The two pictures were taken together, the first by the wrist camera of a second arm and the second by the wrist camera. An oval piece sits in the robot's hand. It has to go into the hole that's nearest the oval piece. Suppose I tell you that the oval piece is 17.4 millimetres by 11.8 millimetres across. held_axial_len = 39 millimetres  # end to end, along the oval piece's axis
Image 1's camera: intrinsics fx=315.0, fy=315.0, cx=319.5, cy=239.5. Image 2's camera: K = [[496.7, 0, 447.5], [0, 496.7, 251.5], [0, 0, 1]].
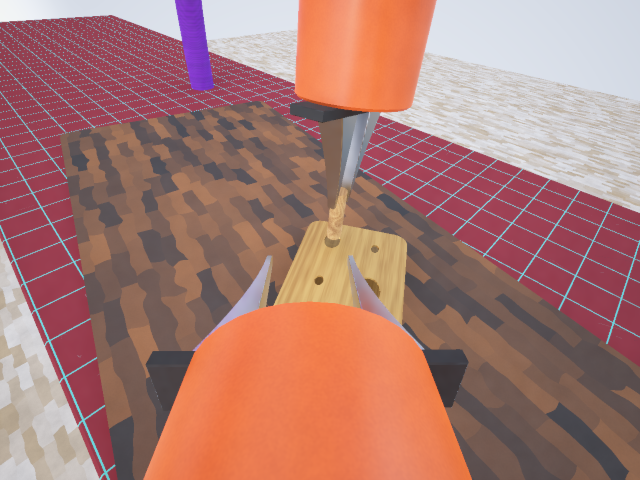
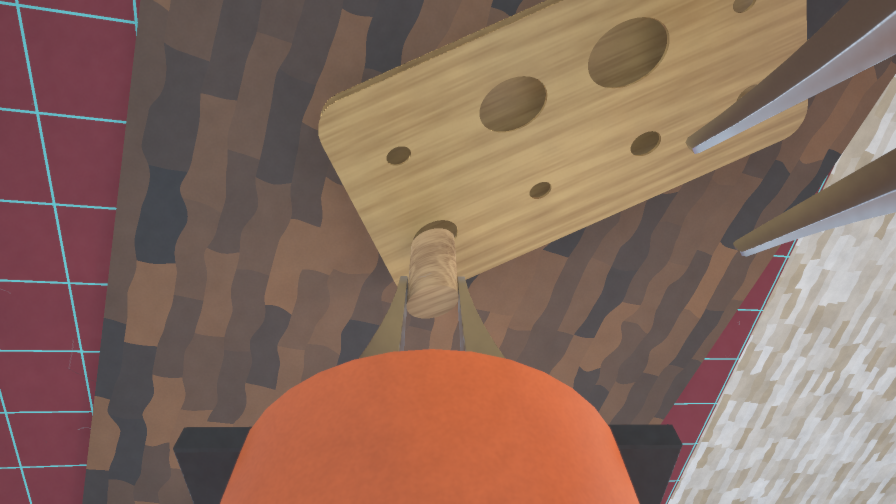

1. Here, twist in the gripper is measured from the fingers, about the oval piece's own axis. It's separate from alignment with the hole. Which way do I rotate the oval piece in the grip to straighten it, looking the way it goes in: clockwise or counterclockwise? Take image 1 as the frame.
clockwise
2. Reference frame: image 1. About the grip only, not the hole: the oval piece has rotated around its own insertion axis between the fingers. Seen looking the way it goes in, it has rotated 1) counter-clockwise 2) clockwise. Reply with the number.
1
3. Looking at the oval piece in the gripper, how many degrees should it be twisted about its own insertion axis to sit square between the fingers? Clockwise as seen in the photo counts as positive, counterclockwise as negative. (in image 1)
24°
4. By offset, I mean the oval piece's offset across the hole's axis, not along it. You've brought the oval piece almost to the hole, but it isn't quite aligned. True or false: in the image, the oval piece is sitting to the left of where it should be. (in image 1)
False
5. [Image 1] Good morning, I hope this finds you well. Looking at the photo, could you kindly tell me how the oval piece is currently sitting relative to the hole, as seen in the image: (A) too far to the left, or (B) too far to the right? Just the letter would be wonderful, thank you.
B
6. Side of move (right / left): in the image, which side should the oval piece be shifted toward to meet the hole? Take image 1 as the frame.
Left
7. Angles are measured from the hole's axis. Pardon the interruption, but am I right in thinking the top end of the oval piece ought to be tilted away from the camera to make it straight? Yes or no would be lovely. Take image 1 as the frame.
No
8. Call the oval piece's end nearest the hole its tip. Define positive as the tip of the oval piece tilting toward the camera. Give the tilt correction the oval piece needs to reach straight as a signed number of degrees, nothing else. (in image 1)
-10
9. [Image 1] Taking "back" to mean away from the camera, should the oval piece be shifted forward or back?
forward
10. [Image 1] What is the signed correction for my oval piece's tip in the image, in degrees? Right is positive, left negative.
2°
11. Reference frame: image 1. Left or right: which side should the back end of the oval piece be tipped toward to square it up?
Left
